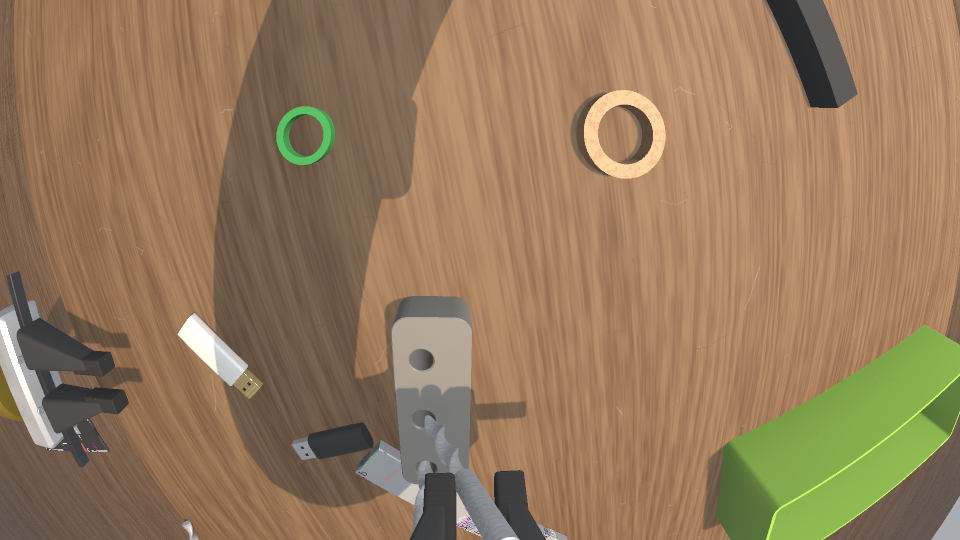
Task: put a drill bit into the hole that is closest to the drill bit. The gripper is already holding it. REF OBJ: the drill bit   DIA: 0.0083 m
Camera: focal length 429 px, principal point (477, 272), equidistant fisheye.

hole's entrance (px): (423, 419)
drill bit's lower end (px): (431, 422)
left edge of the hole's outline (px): (412, 418)
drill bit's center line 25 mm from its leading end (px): (445, 447)
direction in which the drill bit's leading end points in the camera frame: [-0.31, -0.07, 0.95]
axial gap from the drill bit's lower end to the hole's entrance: 5.6 mm
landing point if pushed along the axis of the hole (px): (431, 414)
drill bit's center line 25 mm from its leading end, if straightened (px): (428, 460)
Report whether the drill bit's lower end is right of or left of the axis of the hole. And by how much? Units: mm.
right, 3.5 mm
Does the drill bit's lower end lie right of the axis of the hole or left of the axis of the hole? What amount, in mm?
right, 3.5 mm
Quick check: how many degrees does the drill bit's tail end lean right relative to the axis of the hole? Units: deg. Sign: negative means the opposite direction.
14
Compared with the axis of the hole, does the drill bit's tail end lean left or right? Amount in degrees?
right, 14 degrees
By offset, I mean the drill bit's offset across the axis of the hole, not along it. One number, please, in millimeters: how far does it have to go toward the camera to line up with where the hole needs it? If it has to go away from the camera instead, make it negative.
-3.5 mm
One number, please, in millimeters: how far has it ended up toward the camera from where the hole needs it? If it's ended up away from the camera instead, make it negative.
+3.5 mm
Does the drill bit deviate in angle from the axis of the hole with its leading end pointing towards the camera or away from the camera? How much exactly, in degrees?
away, 15 degrees
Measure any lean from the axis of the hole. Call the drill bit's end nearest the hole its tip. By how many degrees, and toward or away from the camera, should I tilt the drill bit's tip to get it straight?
15 degrees, toward the camera.
